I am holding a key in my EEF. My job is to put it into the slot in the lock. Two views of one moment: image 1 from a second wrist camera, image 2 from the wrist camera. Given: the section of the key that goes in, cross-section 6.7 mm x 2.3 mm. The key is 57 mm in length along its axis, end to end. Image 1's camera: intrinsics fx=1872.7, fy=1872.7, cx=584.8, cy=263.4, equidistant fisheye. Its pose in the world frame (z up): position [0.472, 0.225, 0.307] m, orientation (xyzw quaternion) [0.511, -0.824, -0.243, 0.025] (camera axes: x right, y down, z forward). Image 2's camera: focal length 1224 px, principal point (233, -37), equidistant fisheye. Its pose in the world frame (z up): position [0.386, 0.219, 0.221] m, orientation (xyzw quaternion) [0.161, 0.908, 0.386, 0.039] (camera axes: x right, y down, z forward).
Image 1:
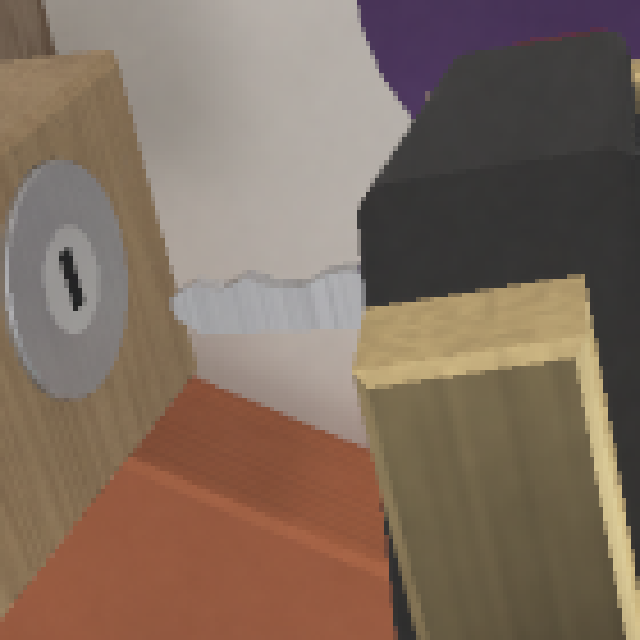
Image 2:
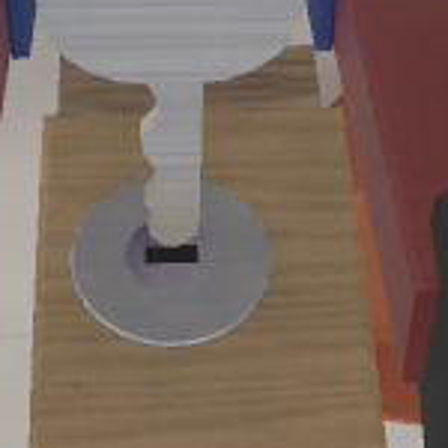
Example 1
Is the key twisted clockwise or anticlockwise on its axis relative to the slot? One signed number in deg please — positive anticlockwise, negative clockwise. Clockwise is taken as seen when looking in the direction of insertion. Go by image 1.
0
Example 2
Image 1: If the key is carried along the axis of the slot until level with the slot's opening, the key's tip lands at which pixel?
(41, 310)
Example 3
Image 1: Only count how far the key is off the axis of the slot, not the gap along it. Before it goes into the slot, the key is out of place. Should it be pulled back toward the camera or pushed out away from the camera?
Pushed out
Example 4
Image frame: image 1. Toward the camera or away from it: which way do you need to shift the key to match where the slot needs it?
Away
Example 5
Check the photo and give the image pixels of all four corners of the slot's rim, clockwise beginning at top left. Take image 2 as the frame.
(145, 246), (197, 245), (198, 262), (145, 264)
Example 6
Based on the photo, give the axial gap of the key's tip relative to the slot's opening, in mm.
17.4
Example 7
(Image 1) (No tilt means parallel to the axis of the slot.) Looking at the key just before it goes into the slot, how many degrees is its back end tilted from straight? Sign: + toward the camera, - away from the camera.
-2°
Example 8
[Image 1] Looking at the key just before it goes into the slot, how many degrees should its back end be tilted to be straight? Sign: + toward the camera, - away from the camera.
+2°
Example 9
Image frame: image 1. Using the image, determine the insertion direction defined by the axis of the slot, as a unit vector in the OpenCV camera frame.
[-0.97, 0.05, 0.25]
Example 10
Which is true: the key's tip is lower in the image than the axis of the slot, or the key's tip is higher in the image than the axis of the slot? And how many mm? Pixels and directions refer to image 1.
3.4 mm lower
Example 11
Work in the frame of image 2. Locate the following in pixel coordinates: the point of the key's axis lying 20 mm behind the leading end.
(170, 139)
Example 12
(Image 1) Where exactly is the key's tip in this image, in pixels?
(175, 303)
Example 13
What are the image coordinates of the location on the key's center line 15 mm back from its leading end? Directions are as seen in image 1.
(302, 297)
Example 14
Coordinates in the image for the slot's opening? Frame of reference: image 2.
(171, 254)
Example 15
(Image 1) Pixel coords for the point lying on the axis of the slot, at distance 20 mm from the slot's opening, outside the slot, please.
(223, 270)
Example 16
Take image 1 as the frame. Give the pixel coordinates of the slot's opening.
(71, 279)
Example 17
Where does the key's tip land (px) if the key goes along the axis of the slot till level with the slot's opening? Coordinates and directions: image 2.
(173, 304)
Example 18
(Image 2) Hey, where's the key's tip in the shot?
(171, 238)
